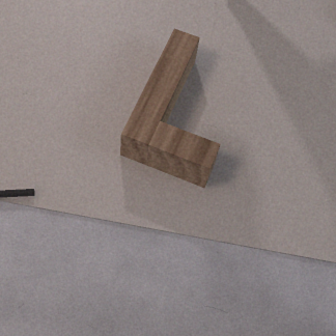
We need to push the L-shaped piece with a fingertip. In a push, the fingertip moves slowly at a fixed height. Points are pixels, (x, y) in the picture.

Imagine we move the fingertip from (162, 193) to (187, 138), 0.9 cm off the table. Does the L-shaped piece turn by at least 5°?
Yes.
